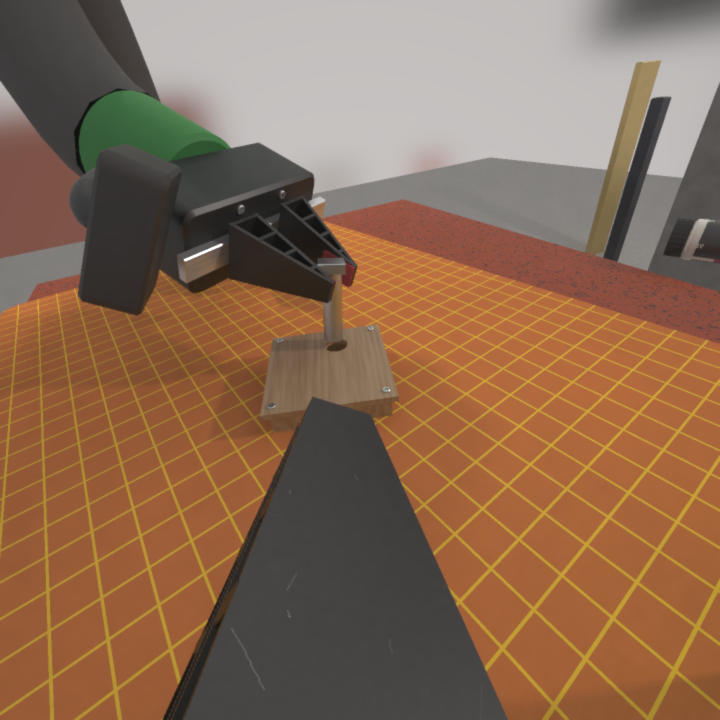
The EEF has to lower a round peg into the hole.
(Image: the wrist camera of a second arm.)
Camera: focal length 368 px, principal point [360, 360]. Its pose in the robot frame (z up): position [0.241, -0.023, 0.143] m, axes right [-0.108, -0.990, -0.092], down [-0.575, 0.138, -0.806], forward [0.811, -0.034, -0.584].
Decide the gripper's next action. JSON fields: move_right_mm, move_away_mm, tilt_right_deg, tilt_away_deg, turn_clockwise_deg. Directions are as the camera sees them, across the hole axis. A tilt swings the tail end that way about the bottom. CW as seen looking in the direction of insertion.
{"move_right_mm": 0.9, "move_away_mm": -2.4, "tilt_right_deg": -7, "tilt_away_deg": -7, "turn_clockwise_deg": 0}
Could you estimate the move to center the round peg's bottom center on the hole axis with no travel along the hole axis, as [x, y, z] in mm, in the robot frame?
[-2.3, -1.0, 0.0]
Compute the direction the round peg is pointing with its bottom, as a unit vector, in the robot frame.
[-0.12, 0.11, -0.99]
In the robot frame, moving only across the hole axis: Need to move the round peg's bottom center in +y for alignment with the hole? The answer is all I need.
no
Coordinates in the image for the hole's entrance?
[336, 344]
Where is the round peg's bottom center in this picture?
[333, 338]
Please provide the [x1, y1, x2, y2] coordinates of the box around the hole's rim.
[324, 338, 347, 351]
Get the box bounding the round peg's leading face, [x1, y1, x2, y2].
[323, 334, 343, 342]
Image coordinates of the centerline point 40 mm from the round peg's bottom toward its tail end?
[331, 275]
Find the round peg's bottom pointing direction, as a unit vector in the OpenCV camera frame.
[0.00, 0.88, 0.47]
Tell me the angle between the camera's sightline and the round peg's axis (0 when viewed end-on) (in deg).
65.3 degrees
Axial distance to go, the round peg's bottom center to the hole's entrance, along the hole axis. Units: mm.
4 mm
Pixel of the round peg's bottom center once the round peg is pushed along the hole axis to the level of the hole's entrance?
[334, 343]
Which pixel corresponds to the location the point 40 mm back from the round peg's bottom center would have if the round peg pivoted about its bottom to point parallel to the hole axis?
[324, 279]
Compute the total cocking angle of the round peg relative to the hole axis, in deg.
9.5 degrees
